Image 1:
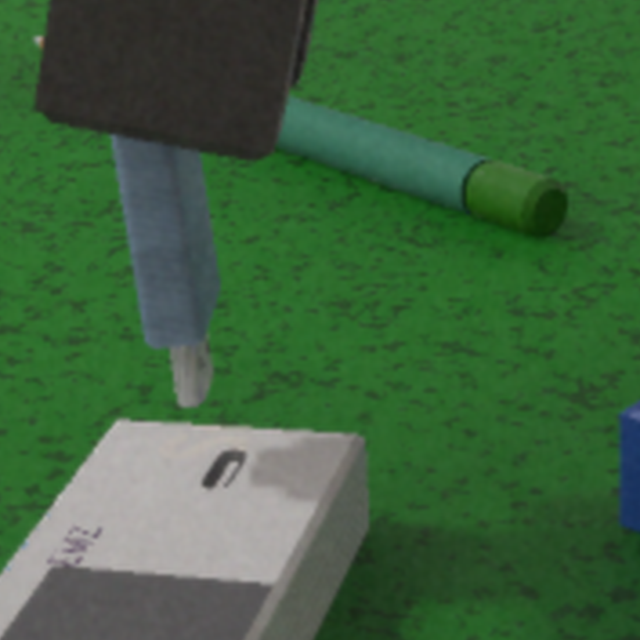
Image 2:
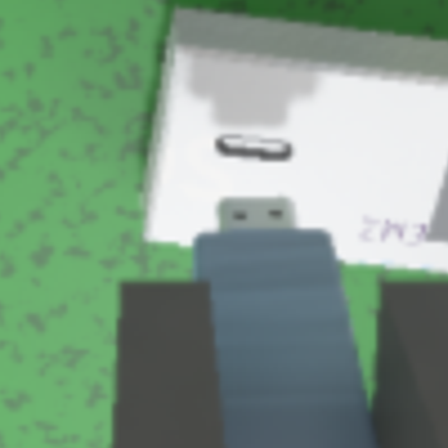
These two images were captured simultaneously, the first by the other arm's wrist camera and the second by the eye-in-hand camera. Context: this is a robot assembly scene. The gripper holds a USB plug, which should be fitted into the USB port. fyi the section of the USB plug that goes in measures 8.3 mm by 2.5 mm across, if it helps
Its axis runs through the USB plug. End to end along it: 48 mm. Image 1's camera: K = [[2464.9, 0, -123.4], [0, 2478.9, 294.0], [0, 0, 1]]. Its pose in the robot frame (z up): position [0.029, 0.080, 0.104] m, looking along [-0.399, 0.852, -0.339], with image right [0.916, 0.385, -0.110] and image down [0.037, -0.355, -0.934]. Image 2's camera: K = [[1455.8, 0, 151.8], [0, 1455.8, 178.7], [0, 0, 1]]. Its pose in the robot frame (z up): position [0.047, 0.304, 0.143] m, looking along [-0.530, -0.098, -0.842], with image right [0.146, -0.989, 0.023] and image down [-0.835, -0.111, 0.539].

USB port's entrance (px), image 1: (224, 469)
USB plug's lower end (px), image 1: (196, 389)
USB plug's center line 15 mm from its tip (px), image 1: (171, 235)
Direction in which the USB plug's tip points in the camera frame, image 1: [0.19, 0.92, 0.33]
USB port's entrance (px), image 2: (254, 148)
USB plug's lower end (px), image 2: (254, 204)
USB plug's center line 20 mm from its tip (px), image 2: (275, 338)
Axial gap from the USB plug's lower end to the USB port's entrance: 7.6 mm
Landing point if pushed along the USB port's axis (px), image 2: (248, 165)
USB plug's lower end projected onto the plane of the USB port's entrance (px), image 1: (201, 466)

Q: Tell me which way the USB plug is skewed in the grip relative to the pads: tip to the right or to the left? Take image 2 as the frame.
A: Left

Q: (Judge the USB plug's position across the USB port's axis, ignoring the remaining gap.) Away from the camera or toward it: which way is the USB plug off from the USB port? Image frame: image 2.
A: away

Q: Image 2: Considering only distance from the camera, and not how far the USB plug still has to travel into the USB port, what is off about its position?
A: It is too far from the camera

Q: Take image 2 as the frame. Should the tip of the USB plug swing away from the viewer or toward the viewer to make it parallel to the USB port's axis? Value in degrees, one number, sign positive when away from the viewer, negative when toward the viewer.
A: +5

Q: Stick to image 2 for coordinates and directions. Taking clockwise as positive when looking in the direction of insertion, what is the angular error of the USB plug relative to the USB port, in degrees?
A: -8°

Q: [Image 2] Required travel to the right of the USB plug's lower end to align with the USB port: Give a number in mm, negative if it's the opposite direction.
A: +0.8

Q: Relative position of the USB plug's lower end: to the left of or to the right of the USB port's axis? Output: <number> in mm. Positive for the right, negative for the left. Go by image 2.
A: -0.8

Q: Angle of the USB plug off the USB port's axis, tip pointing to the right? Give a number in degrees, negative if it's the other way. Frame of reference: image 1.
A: +5

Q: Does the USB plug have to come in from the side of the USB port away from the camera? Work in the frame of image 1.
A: Yes
